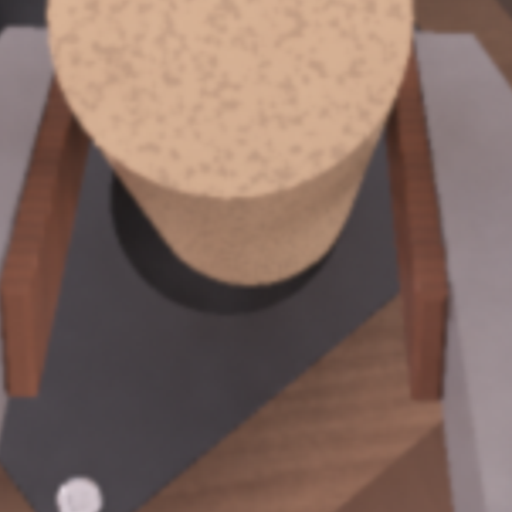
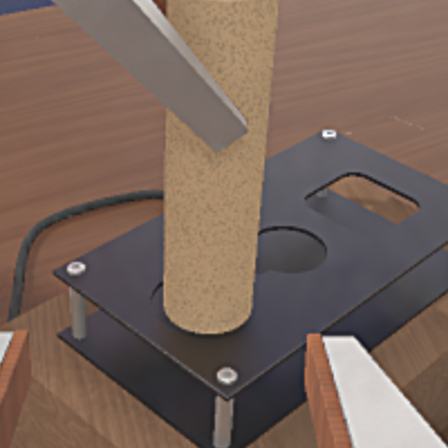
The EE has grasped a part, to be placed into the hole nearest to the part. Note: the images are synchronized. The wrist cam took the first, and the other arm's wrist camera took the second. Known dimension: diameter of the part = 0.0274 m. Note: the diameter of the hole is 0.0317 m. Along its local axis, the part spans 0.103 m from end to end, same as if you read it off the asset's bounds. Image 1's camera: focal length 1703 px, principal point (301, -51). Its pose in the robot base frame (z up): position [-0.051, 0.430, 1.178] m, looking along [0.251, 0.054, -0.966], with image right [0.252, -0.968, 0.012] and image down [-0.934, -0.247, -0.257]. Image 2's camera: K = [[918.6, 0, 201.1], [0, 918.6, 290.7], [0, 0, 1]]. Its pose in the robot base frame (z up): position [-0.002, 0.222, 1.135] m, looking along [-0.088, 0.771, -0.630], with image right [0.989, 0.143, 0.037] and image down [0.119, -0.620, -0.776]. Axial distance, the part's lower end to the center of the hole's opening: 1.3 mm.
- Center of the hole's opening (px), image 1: (228, 194)
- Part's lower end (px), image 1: (250, 180)
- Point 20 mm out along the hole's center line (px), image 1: (223, 175)
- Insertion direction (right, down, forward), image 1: [-0.01, 0.26, 0.97]
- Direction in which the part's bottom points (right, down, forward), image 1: [-0.01, 0.25, 0.97]
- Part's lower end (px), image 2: (207, 304)
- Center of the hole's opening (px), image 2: (200, 301)
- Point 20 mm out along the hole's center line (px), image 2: (203, 250)
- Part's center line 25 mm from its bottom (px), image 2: (210, 239)
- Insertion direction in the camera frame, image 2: [-0.04, 0.78, 0.63]
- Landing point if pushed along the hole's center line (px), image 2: (207, 307)
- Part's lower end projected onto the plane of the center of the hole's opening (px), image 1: (250, 181)
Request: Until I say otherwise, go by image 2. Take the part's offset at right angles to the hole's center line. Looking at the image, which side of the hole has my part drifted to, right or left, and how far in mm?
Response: Right, 2.1 mm
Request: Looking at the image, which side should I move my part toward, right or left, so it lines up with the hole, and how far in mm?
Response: Left, 2.1 mm
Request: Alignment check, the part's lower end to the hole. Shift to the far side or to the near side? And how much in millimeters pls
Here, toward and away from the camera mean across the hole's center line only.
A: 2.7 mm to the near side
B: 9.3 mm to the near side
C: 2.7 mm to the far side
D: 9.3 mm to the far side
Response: C
